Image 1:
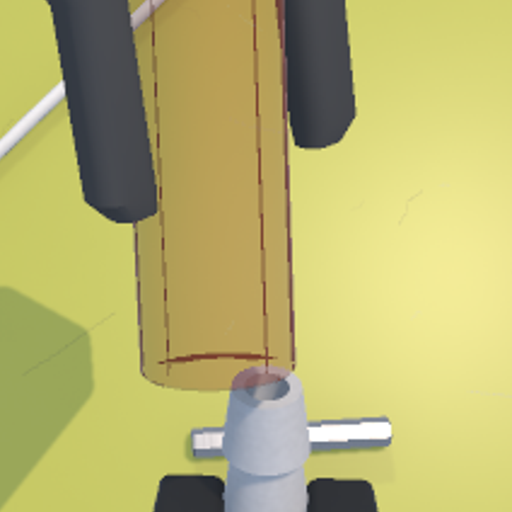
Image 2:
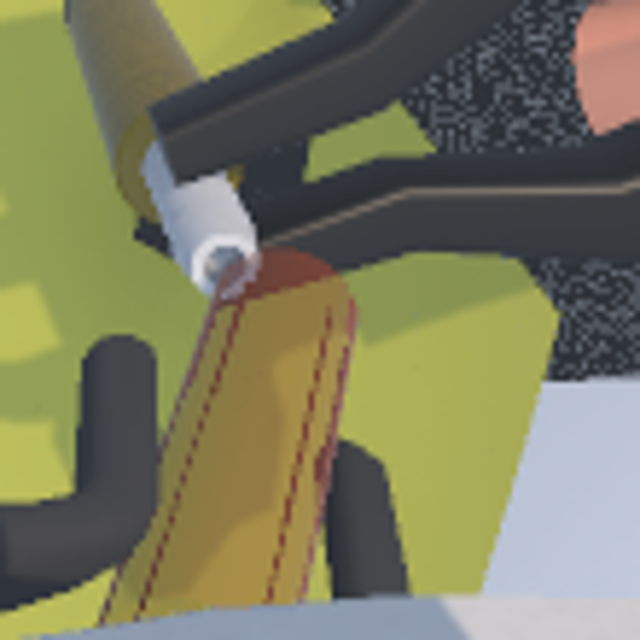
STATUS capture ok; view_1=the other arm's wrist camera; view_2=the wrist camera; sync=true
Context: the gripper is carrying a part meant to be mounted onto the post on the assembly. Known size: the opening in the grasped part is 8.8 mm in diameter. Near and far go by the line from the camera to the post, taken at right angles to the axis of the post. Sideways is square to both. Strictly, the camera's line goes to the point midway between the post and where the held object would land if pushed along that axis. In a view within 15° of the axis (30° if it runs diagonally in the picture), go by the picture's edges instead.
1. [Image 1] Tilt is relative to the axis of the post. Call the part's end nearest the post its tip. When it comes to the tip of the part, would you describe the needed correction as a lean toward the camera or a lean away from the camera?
Away
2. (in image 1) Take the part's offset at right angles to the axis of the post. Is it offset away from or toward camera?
Toward
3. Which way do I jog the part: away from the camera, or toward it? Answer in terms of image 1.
away
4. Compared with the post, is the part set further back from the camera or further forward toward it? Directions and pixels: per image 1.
Further forward
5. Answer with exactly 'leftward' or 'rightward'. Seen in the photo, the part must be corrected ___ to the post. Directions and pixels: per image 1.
rightward
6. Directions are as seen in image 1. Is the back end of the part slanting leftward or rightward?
It slants leftward.
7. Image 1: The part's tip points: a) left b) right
b
